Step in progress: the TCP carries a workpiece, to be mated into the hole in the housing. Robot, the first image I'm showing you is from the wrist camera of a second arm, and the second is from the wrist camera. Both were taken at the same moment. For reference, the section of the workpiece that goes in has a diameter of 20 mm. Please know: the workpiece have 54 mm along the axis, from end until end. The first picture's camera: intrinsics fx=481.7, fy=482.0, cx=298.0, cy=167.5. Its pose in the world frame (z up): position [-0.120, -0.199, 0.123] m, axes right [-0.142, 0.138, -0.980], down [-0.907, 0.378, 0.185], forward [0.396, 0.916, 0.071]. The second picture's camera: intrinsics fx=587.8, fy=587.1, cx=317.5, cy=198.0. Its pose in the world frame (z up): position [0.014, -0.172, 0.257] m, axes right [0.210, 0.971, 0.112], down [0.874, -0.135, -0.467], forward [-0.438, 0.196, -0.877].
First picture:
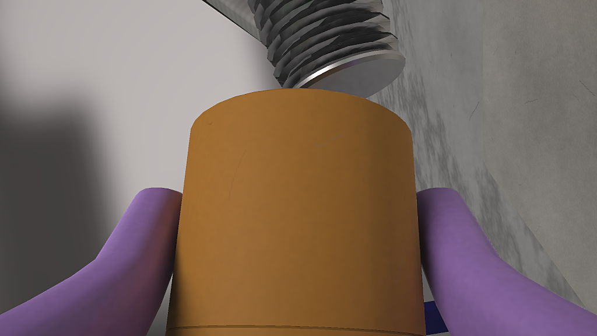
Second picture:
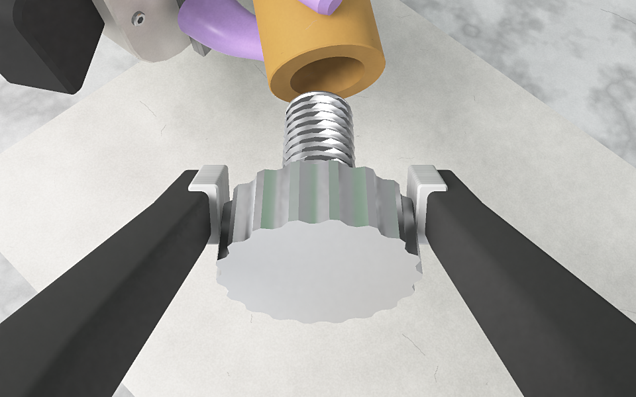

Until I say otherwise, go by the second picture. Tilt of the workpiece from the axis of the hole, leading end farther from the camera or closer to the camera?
Farther

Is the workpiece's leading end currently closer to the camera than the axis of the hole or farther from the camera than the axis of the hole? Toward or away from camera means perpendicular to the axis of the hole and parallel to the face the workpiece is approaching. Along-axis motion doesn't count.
Farther

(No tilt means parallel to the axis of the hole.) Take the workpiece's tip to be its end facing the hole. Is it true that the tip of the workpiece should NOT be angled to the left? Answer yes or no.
no

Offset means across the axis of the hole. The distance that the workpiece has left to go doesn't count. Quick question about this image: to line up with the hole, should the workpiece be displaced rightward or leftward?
It should be displaced rightward.
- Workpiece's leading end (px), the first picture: (347, 89)
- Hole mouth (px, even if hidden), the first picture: (300, 144)
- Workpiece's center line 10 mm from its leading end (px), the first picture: (324, 32)
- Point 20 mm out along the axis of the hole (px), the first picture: (303, 37)
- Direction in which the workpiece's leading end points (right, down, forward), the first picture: [0.33, 0.93, -0.18]
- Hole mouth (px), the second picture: (327, 77)
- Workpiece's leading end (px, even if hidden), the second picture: (318, 114)
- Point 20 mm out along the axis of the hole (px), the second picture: (341, 141)
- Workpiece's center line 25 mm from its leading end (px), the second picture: (318, 181)
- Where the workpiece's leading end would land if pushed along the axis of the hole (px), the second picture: (313, 90)
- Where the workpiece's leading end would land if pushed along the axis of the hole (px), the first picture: (347, 134)

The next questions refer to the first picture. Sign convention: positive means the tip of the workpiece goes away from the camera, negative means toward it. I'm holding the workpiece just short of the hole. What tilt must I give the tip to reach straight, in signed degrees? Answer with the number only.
-12.0

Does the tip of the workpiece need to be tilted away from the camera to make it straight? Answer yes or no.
no

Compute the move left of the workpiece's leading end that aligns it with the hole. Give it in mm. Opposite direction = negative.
7

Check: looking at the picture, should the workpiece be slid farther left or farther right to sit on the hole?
Farther left
